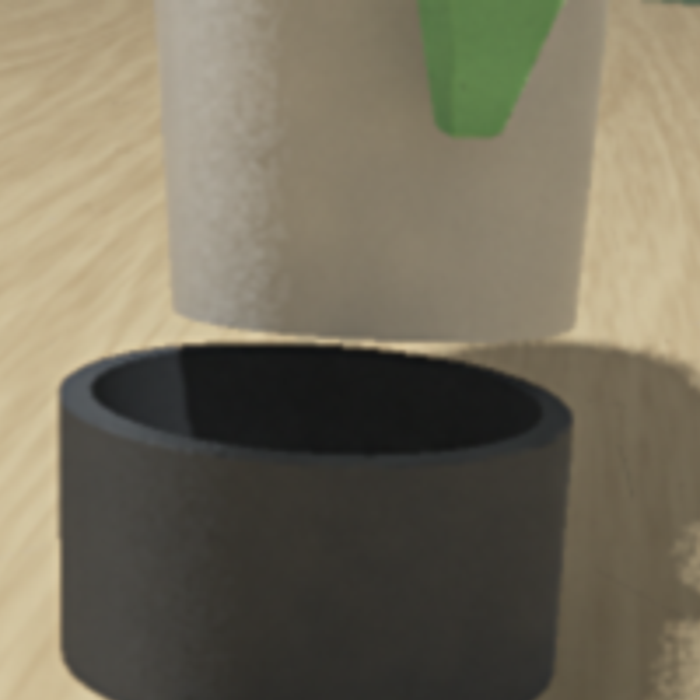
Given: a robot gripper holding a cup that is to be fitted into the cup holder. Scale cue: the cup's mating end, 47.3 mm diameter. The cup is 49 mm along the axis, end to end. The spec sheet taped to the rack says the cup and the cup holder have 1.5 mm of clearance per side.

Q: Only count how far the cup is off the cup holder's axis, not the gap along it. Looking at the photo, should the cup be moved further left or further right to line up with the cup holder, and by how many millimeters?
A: Further left, 6 mm
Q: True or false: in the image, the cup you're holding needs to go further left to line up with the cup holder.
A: True
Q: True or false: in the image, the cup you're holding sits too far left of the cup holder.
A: False
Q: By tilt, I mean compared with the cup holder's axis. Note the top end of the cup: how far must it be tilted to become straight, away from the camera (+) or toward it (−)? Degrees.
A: -5°
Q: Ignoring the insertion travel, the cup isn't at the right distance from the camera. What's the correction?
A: Bring it closer to the camera.
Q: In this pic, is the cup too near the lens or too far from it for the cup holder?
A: Too far
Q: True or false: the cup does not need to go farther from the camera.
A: True
